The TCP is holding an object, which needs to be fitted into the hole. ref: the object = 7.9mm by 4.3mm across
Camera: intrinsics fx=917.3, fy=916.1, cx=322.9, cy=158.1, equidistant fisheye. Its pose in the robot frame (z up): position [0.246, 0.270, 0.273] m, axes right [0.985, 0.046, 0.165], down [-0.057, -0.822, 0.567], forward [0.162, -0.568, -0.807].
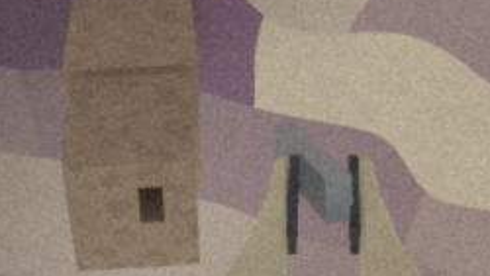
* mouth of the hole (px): (151, 205)
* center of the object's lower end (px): (286, 143)
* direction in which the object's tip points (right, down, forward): [-0.32, -0.32, 0.89]
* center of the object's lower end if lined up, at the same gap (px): (151, 212)
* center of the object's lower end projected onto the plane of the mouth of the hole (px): (284, 135)
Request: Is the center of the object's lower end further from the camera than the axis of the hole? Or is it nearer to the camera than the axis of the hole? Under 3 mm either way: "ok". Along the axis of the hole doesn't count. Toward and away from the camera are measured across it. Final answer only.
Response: nearer
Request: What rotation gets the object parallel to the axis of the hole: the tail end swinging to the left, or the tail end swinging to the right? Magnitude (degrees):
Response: left, 10 degrees
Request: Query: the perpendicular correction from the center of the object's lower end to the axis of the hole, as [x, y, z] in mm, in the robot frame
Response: [-25.5, -14.3, 0.0]
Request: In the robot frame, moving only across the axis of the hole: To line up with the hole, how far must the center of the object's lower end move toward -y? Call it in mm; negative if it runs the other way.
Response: 14.3
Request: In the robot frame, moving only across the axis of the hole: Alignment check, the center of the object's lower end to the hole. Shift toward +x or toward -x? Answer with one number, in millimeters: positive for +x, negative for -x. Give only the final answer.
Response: -25.5
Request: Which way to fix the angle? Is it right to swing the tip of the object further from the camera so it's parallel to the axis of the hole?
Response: no
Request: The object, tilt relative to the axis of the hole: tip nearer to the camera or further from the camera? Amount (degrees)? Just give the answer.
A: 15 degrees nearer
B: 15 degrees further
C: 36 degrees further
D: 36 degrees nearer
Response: B
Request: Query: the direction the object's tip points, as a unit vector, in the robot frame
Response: [-0.15, -0.26, -0.95]
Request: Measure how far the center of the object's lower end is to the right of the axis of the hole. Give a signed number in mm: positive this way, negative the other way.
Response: 26.6
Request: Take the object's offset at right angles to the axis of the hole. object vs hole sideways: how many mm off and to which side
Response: 26.6 mm, right
